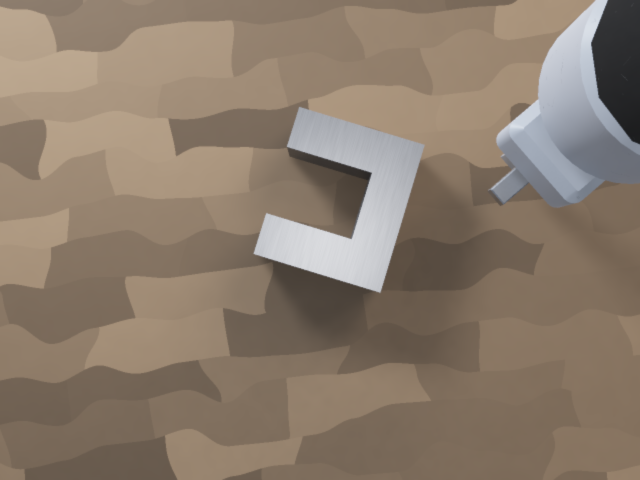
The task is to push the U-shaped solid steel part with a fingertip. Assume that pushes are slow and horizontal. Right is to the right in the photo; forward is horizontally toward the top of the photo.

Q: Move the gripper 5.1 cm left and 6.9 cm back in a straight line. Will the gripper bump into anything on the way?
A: No
